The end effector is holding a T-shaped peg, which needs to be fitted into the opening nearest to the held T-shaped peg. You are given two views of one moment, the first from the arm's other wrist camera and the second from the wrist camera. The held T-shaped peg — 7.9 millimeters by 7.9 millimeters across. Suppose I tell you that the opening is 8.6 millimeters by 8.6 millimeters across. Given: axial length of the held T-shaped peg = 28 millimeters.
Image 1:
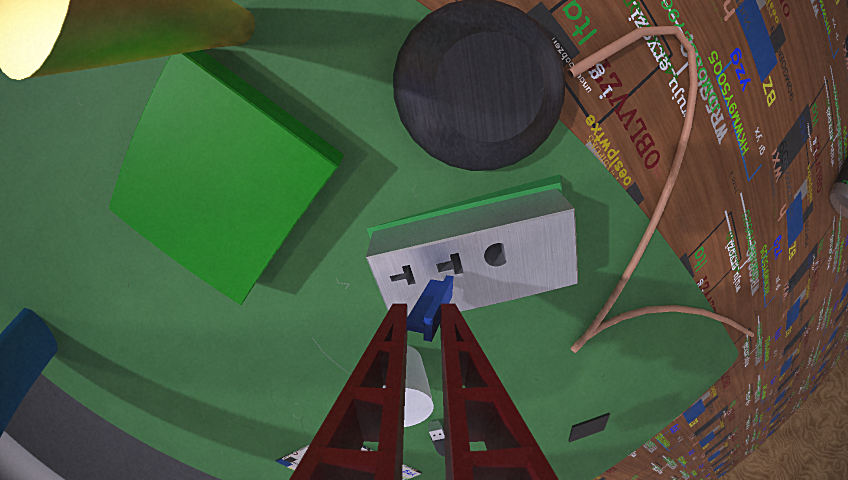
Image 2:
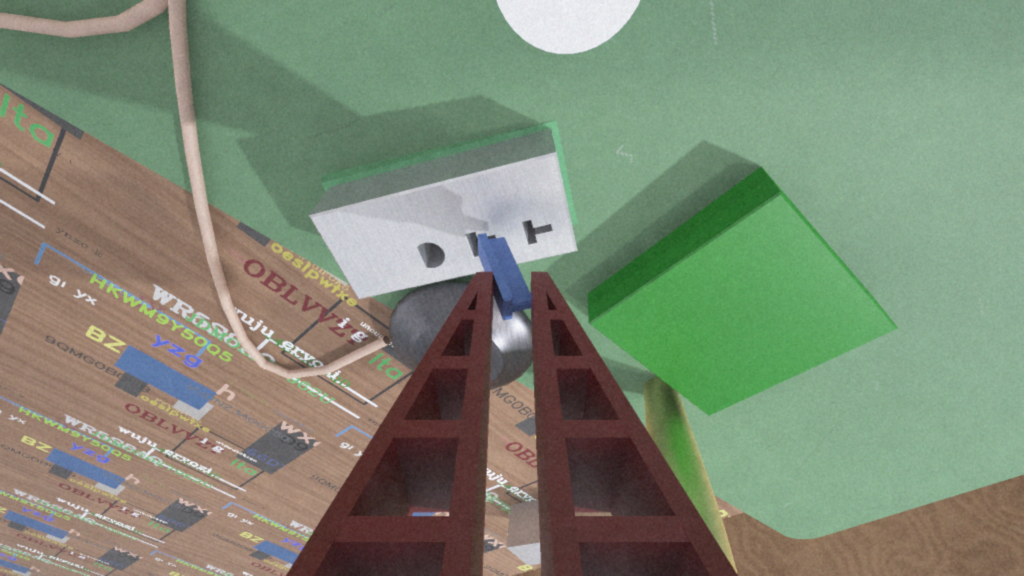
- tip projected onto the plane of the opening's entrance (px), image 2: (491, 232)
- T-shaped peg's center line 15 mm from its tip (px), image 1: (430, 306)
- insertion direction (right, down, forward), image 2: [0.00, -0.60, 0.80]
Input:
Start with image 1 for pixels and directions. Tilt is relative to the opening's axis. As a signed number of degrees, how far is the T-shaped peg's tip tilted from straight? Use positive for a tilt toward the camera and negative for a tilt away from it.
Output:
-9°
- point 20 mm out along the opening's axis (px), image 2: (479, 282)
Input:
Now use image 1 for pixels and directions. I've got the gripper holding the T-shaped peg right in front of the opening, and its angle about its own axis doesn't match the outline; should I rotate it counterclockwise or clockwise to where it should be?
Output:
Rotate it 15° counterclockwise.
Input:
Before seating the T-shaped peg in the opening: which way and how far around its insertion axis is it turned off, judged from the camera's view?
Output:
clockwise 15°
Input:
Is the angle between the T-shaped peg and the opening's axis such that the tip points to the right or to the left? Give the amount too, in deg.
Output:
16° right
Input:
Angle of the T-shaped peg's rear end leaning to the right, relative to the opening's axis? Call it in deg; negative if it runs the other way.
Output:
-16
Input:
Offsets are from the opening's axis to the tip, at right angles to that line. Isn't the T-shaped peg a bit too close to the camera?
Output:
No
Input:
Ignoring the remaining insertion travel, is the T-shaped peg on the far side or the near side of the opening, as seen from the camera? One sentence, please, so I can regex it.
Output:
It is on the far side.
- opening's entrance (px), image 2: (483, 243)
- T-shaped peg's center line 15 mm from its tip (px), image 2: (505, 275)
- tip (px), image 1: (441, 284)
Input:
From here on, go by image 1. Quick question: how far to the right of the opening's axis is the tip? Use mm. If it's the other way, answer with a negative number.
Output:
-3.0
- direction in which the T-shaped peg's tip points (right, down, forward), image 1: [0.28, -0.35, 0.89]
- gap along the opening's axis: 5.5 mm
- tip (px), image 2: (490, 241)
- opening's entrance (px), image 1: (449, 266)
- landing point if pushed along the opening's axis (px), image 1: (441, 275)
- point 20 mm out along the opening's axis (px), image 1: (453, 301)
